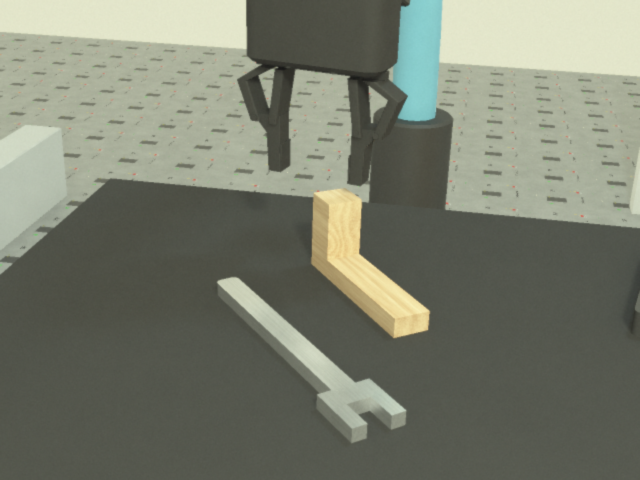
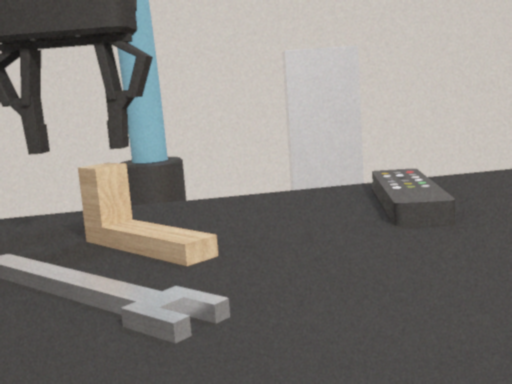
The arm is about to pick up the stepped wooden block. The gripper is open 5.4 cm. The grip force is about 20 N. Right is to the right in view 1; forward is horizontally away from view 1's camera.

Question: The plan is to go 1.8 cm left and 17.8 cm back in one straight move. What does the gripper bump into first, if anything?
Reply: Nothing
